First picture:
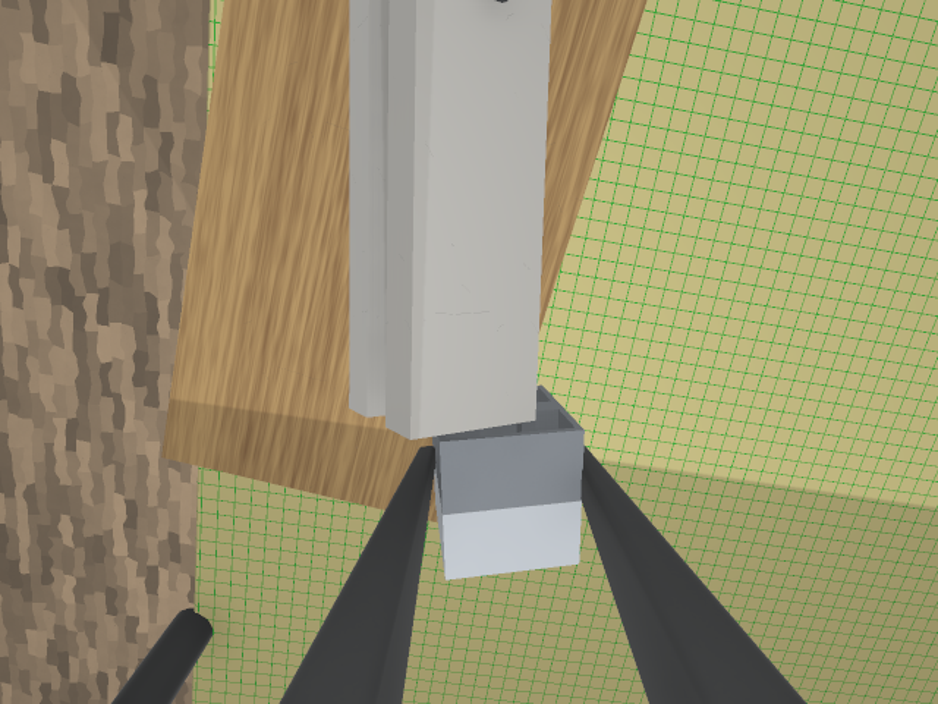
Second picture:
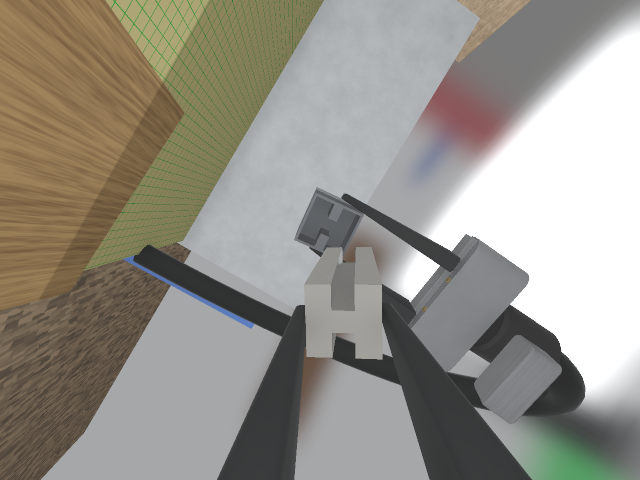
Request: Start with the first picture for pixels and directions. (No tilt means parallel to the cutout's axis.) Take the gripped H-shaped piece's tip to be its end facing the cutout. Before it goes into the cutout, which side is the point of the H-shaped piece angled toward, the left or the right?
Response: It's angled toward the left.

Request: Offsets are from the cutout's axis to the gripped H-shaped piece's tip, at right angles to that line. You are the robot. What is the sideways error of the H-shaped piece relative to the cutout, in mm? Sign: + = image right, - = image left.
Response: -17.9 mm

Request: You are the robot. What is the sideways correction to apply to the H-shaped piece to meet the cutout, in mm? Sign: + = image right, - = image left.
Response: +17.9 mm

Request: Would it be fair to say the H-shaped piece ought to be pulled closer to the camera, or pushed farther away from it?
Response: pushed

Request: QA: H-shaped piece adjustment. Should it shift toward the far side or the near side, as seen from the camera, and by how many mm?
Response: Far side, 31.7 mm

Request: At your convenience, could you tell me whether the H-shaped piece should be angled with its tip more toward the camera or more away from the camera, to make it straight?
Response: Away

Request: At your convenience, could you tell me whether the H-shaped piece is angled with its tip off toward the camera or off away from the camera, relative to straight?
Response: Toward
